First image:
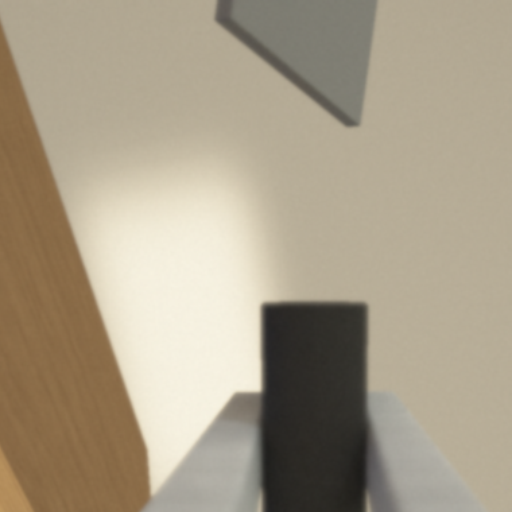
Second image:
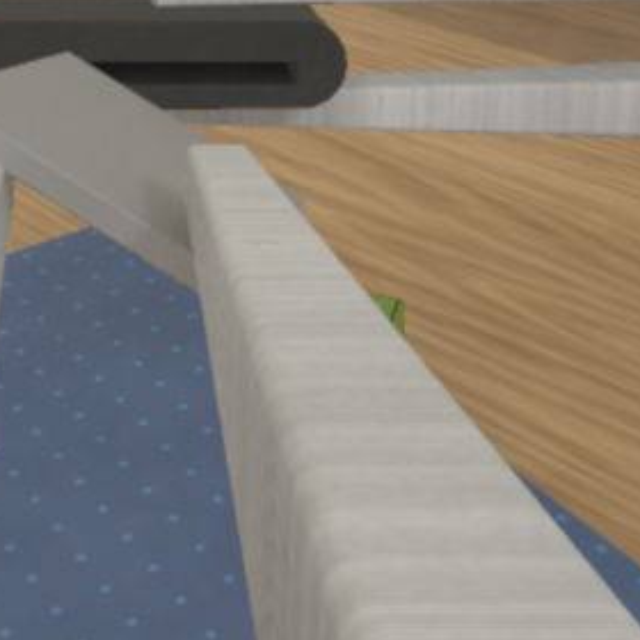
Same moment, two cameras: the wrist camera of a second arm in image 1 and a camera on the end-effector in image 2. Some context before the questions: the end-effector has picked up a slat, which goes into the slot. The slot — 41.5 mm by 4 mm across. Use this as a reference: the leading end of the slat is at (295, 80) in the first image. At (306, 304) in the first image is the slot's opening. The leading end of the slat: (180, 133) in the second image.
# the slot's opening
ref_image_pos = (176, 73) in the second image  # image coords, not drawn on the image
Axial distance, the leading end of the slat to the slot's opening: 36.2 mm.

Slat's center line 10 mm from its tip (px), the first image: (304, 20)
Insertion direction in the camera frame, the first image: [0.00, 0.99, 0.10]
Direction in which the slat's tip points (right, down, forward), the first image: [-0.14, 0.99, -0.04]
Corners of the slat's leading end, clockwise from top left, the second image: (68, 51), (304, 198), (293, 216), (58, 69)
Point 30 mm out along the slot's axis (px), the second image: (186, 112)
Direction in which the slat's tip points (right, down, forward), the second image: [0.14, -0.12, 0.98]
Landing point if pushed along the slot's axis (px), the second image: (169, 83)
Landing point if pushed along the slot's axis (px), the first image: (296, 304)
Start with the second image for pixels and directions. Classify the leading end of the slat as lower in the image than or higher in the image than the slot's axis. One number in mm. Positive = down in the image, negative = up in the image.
1.7
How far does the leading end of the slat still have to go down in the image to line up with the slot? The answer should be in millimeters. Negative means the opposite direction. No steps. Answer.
-1.7
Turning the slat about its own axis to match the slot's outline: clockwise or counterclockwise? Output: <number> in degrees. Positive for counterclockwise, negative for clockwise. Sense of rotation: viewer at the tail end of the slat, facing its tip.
31
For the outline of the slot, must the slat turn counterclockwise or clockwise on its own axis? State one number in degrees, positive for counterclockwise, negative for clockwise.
31
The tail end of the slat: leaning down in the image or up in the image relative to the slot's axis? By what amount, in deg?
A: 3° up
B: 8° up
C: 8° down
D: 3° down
B
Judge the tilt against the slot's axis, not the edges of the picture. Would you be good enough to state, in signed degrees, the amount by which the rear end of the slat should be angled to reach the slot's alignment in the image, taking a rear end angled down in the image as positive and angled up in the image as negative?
+8°
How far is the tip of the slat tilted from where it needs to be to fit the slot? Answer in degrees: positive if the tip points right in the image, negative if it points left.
+8°
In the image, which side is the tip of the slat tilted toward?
Right
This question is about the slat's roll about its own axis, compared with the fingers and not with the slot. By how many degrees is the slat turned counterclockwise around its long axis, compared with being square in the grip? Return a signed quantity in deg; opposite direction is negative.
-31
